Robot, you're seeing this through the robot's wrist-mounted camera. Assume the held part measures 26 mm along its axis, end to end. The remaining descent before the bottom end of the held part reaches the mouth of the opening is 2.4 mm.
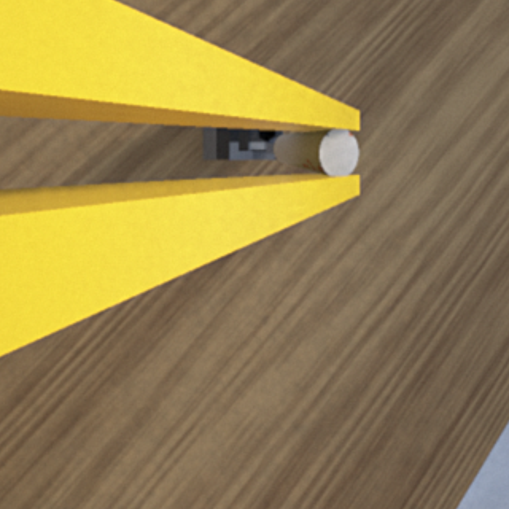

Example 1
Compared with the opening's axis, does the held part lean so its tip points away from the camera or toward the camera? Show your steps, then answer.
If it were straight, the held part would be seen about 25° from end-on
It's seen about 28° from end-on
Its rear end leans 28 - 25 = 3° away from the camera, so its tip points toward the camera
=> Toward
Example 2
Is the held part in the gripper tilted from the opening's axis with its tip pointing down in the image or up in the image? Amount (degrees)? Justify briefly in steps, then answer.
Tip at x=273, y=147
20 mm back along its center line: x=322, y=151
If it were straight, that would be at x=317, y=147
The difference has a component of 4.7 px down in the image
At about 4.93 px/mm, that's 4.7 / 4.93 = 1.0 mm
Its rear end leans asin(1.0 / 20) = 3° that way, so its tip points up in the image
=> Up, 3 degrees
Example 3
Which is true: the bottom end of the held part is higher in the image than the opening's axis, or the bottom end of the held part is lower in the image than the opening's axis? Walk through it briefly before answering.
Tip at x=273, y=147, opening at x=267, y=132
Gap along the axis ≈ 2.4 mm
Pushed straight in, it lands at x=269, y=147
Its miss has a component of 15.7 px down in the image
Scale that way ≈ 4.44 px/mm
Offset = 15.7 / 4.44 = 3.5 mm
=> Lower
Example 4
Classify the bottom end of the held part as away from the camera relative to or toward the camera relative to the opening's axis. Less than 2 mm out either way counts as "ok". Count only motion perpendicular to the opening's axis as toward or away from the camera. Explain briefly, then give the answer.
Tip at x=273, y=147, opening at x=267, y=132
Gap along the axis ≈ 2.4 mm
Pushed straight in, it lands at x=269, y=147
Its miss has a component of 1.4 px away from the camera
Scale that way ≈ 4.2 px/mm
Offset = 1.4 / 4.2 = 0.3 mm
=> ok
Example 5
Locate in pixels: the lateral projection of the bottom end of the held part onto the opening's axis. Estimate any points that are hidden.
x=271, y=131
